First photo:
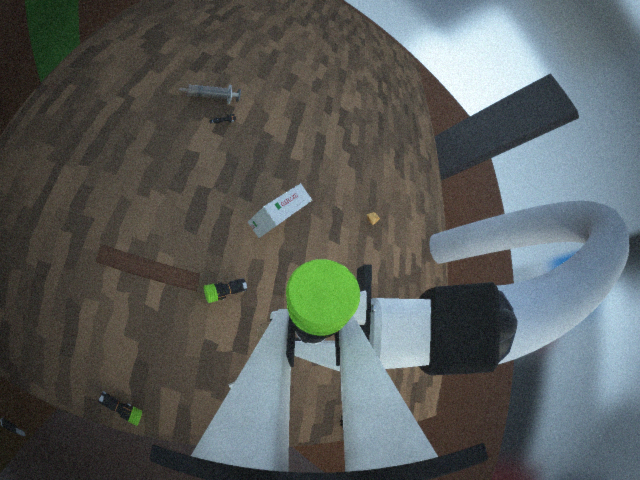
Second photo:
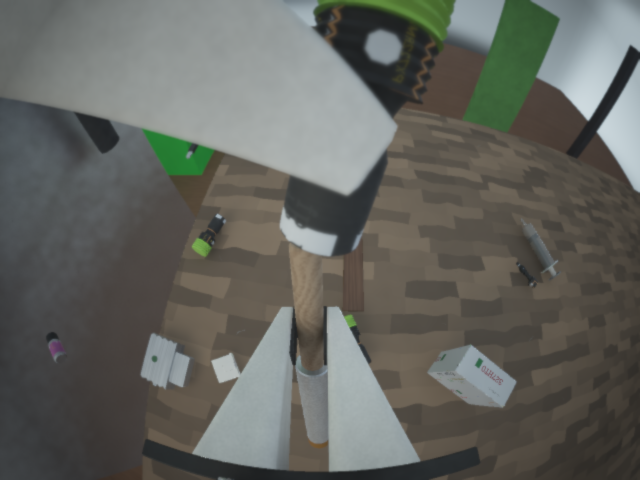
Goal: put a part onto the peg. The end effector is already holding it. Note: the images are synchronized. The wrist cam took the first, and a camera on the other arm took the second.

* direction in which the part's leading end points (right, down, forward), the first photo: [-0.10, 0.56, 0.82]
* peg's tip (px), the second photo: x=305, y=242
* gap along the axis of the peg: 14 mm
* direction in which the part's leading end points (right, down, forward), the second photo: [-0.25, 0.83, 0.49]
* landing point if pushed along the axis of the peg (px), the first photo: x=314, y=327
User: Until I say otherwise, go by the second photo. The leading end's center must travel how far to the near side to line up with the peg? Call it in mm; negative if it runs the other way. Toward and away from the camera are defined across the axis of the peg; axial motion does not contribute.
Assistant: -25
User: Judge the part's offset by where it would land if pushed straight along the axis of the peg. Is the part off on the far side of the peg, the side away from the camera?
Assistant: No
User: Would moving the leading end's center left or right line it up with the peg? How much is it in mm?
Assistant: left, 3 mm
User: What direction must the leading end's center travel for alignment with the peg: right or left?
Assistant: left
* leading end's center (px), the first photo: x=312, y=328
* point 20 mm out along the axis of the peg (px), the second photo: x=302, y=176
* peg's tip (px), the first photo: x=265, y=331
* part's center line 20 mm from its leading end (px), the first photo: x=315, y=317
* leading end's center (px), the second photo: x=319, y=232
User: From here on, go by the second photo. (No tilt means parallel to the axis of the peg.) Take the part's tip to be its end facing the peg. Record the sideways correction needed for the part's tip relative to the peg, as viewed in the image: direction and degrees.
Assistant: Right, 15°
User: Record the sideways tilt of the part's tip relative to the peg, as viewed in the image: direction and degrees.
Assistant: Left, 15°
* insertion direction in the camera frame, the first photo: [0.03, 0.33, 0.94]
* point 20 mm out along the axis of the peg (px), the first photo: x=254, y=334
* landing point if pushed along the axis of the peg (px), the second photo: x=320, y=292
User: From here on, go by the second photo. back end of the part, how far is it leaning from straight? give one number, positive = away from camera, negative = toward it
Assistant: -8°
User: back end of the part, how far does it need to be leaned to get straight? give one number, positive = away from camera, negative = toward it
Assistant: +8°
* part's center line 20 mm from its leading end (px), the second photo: x=349, y=128
